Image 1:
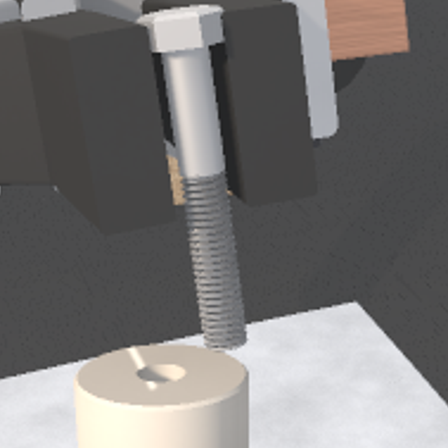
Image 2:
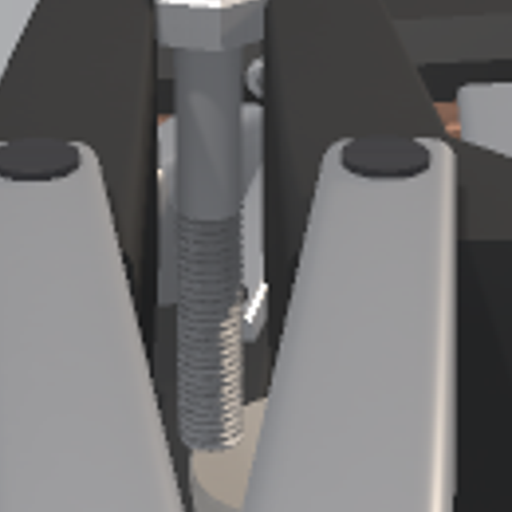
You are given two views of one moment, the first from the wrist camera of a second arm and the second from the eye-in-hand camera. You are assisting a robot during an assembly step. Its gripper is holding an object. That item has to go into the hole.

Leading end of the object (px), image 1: (226, 343)
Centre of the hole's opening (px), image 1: (161, 372)
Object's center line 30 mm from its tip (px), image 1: (188, 74)
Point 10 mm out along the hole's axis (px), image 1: (158, 285)
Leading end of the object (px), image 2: (210, 436)
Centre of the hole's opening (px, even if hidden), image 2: (311, 449)
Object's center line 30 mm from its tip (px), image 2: (208, 72)
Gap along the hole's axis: 2.5 mm
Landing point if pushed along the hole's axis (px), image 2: (214, 463)
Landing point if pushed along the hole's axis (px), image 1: (226, 364)

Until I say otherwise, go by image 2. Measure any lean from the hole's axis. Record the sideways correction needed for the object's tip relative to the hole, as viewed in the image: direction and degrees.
Right, 7°

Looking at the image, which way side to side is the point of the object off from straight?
Left

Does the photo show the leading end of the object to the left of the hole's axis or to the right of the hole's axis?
Left
